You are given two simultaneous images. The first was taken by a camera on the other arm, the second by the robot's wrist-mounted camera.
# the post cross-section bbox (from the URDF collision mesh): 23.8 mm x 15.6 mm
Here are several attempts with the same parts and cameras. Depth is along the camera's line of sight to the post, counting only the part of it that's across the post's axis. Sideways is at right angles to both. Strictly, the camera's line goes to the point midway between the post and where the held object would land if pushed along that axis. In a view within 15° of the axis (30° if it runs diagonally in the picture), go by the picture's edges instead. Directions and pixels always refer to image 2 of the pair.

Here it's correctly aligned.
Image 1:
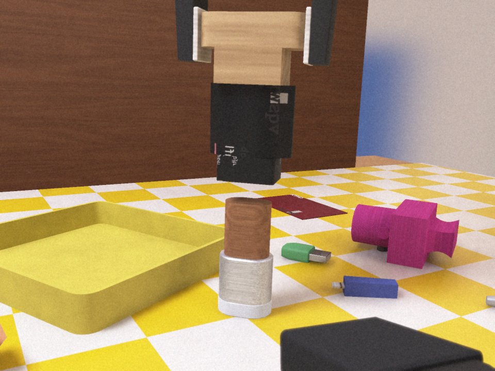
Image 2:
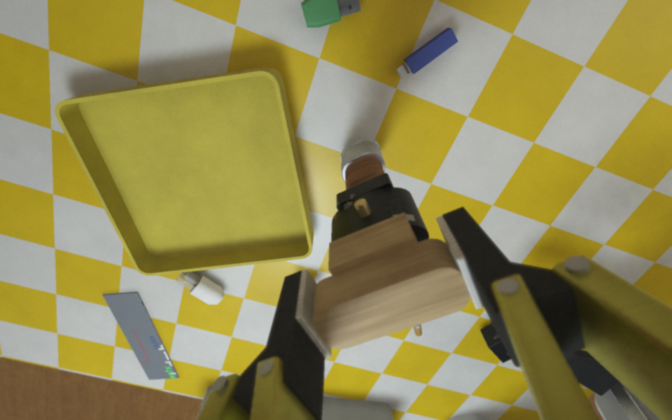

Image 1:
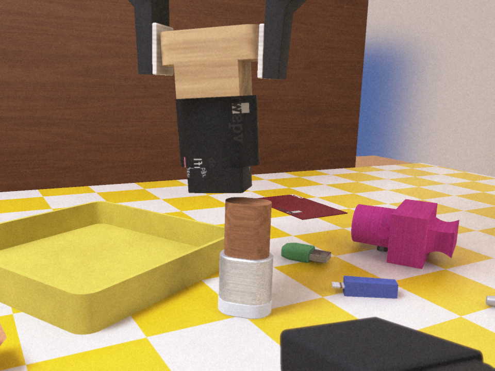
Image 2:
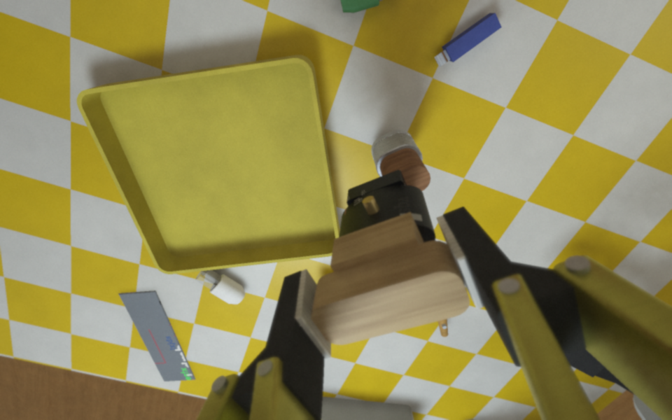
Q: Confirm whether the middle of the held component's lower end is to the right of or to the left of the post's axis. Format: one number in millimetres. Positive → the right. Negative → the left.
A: -15.3

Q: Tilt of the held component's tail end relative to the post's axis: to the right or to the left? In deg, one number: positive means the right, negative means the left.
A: -5
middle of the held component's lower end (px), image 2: (380, 195)

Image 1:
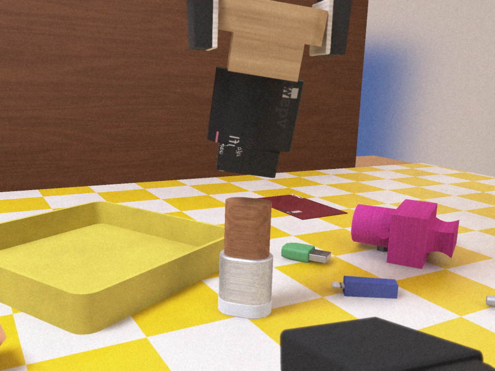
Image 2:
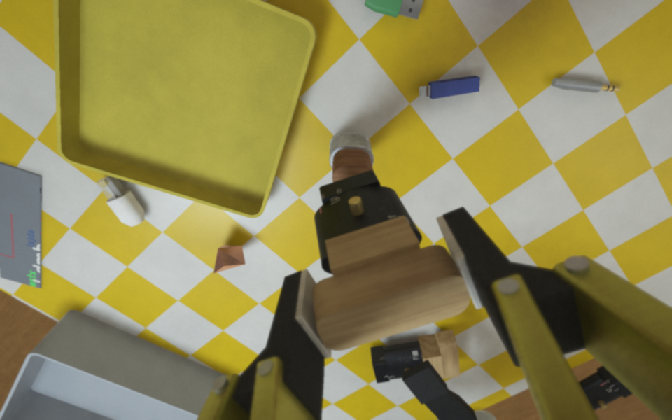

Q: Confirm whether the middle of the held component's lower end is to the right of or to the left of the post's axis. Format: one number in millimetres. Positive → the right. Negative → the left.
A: -2.3

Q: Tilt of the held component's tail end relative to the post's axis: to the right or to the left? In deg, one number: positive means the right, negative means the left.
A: +8
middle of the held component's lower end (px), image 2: (350, 194)

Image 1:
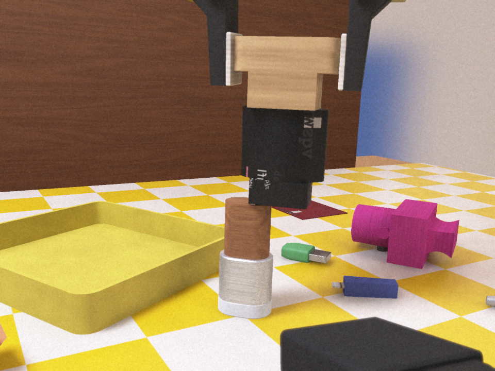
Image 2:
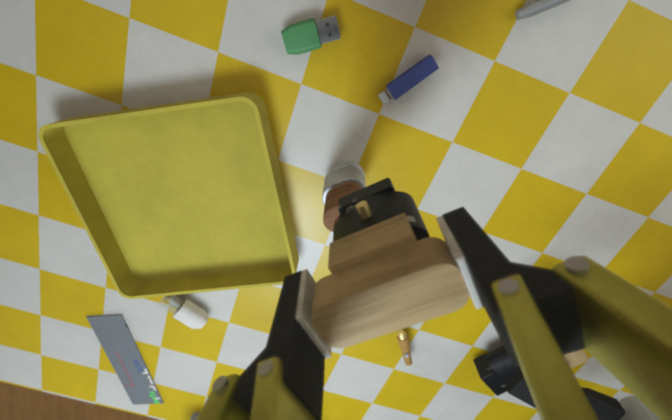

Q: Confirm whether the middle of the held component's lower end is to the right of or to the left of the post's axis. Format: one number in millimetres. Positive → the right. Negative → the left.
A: +14.7

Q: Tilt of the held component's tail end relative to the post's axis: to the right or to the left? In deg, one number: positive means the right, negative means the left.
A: 0
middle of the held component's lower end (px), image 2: (371, 204)

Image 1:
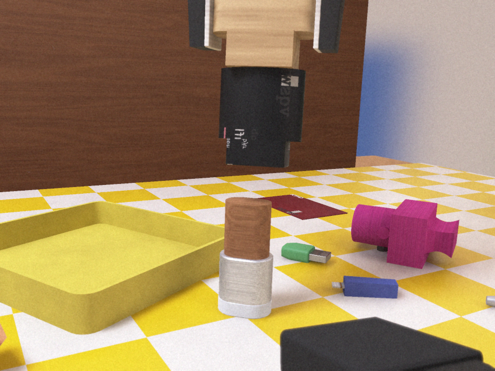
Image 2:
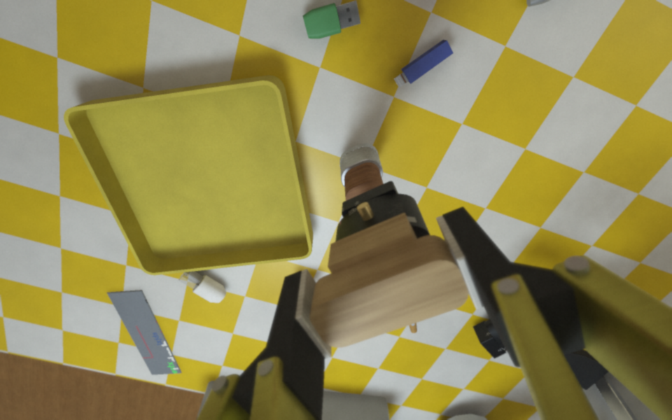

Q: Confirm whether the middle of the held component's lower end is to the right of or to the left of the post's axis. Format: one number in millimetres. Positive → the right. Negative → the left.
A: +3.6

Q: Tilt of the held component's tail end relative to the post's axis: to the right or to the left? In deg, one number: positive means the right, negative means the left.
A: -2
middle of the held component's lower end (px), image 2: (374, 207)
